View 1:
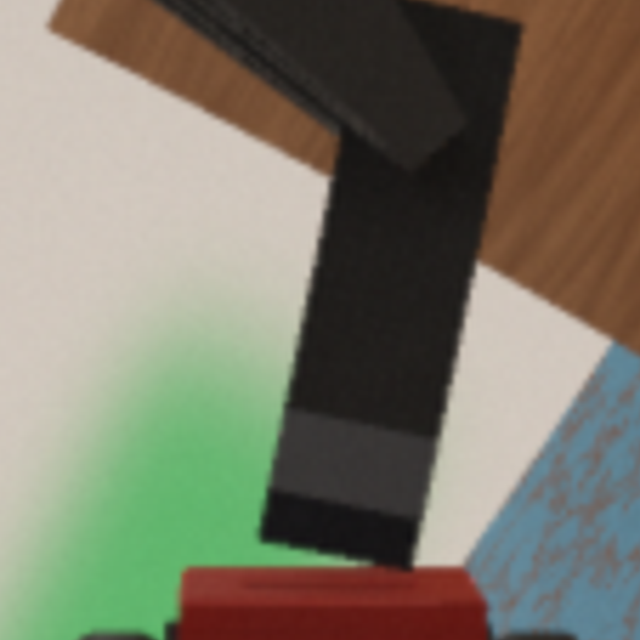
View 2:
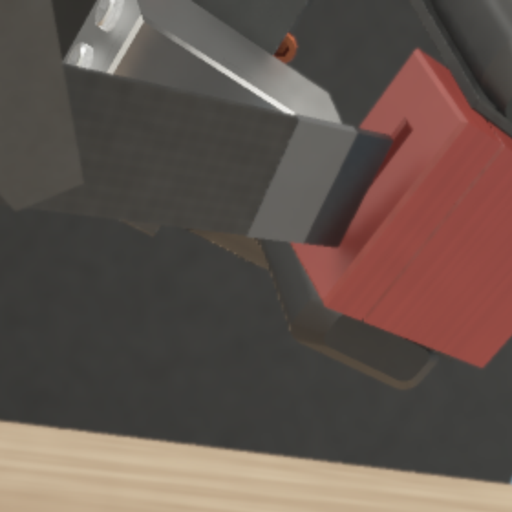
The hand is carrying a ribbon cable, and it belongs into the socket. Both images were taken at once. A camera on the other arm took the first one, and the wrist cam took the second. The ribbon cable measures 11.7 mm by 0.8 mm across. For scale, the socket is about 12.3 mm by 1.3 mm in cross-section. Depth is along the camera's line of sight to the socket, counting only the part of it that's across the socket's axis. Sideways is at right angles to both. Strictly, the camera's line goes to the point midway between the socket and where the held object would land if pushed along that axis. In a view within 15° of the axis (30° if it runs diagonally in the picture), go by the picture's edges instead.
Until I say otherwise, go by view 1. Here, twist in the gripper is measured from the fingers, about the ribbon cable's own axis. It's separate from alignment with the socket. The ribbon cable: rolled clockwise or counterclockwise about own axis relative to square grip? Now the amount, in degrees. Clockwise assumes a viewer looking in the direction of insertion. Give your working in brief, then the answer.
Across its tip, its midline runs from (256, 540) to (411, 572)
Square in the fingers, that would run from (256, 540) to (411, 572)
So it's rolled about 0°
Final answer: 0 deg
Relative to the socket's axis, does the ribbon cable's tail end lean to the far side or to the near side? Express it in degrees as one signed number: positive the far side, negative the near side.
7
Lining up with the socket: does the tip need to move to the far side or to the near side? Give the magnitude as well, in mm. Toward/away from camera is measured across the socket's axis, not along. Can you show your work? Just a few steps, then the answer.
View 1: tip at (334, 556), socket at (329, 582)
View 2: tip at (362, 193), socket at (367, 179)
Let g be the gap along the axis, d the offset away from view 1's camera, and s the offset to the right in view 1
s ≈ 0.3 mm
In view 1 it looks 1.9 mm out along the axis: 0.98 g + 0.22 d = 1.9
In view 2 it looks -0.1 mm out along the axis: 0.78 g - 0.56 d + 0.26 s = -0.1
Solving: g = 1.4 mm, d = 2.3 mm
Final answer: near side, 2.3 mm
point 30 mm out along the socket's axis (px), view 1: (331, 164)
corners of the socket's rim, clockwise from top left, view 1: (245, 580), (412, 579), (414, 583), (245, 584)
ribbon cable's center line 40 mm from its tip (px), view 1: (442, 31)
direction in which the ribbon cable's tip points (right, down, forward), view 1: [-0.20, 0.97, 0.15]
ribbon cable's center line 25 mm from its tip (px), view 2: (100, 148)
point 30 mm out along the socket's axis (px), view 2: (60, 17)
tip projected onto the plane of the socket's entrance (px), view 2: (374, 199)
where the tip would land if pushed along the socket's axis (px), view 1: (334, 575)
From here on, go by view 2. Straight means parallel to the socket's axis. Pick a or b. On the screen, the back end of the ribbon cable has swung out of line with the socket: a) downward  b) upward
a
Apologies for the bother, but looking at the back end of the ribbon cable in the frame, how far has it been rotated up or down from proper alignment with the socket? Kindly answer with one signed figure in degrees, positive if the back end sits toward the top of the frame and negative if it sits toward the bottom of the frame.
-13°
